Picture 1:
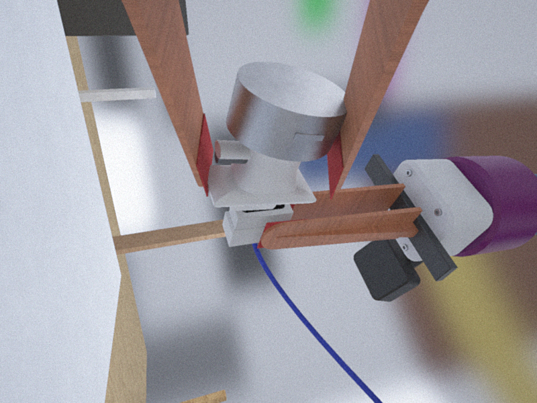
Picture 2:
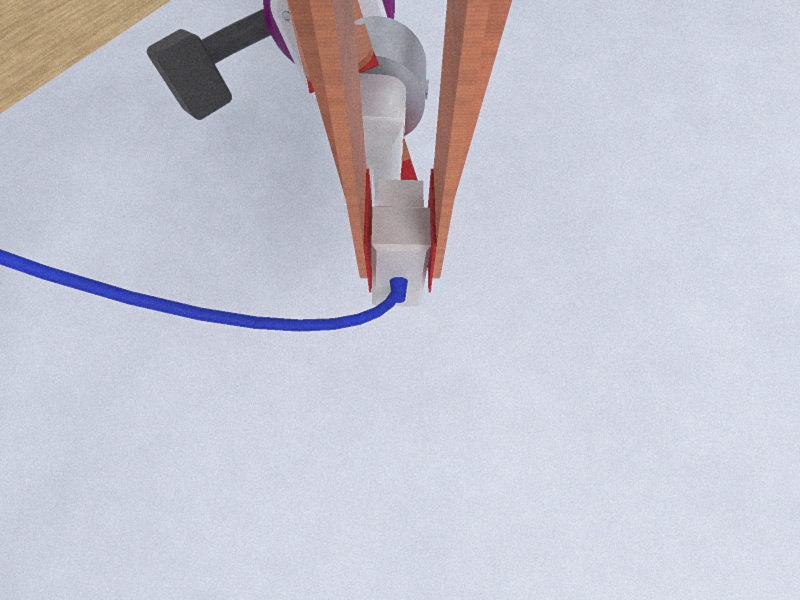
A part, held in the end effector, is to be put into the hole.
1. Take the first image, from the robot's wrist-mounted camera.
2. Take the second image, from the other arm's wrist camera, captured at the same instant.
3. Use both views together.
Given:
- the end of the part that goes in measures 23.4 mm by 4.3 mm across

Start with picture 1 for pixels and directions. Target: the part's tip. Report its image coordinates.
(252, 206)

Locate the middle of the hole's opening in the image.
(263, 206)

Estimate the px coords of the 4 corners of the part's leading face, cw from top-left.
(229, 204), (271, 202), (274, 208), (231, 211)

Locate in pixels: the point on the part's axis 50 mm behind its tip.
(286, 114)

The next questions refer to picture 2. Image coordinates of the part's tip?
(366, 200)

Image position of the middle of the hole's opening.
(398, 213)

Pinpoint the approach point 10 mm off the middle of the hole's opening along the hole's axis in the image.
(398, 187)

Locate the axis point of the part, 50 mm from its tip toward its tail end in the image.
(377, 88)

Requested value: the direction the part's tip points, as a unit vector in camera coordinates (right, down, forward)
[-0.06, 0.92, -0.38]

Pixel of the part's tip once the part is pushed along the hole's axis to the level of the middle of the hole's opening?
(365, 235)

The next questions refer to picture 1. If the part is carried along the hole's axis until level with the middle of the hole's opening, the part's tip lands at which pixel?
(246, 224)

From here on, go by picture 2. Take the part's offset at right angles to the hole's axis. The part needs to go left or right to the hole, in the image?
Right

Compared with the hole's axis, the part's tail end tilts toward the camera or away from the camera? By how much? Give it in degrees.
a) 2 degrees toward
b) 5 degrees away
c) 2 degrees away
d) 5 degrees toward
d

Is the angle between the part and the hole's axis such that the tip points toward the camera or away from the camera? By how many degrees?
away, 5 degrees

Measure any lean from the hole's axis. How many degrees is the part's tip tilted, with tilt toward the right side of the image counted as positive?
-3°

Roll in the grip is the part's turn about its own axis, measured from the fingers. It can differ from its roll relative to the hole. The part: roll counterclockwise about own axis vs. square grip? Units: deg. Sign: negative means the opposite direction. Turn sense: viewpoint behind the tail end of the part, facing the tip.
21

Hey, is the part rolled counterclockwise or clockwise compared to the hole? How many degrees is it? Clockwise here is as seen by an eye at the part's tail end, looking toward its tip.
0 degrees

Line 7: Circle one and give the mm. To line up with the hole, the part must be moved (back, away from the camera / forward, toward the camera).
Forward, toward the camera, 12.3 mm

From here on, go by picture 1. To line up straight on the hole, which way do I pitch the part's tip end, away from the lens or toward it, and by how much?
Away from the lens, 5°

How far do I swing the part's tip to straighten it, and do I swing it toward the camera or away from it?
5°, away from the camera

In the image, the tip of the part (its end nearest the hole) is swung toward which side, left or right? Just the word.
left
